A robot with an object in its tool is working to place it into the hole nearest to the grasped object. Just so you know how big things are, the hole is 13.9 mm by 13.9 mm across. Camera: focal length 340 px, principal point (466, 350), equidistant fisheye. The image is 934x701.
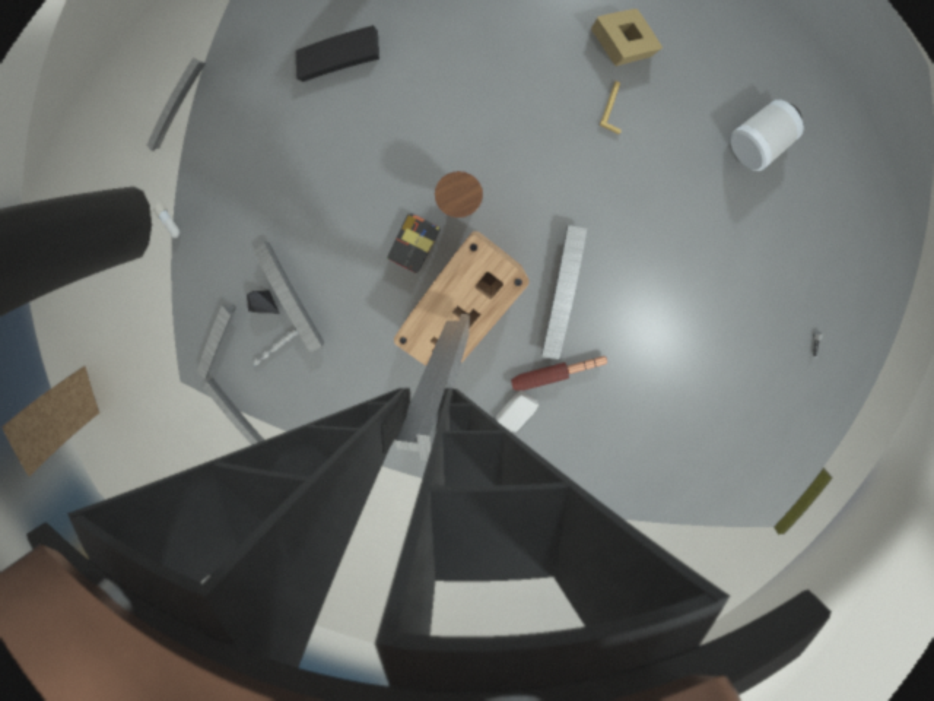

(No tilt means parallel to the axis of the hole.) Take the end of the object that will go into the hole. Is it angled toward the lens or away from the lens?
Toward the lens
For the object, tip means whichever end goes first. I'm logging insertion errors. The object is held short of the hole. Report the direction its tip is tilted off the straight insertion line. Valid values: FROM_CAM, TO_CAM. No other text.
TO_CAM
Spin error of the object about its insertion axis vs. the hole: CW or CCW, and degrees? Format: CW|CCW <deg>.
CCW 37
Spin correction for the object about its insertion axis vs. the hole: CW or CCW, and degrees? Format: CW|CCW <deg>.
CW 37
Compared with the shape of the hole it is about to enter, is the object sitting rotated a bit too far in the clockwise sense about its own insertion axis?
No
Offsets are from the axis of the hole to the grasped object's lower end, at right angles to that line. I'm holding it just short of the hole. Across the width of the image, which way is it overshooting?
To the left.
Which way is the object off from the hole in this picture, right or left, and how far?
Left, 2.3 mm
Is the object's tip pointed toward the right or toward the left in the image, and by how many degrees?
Toward the right, 3°
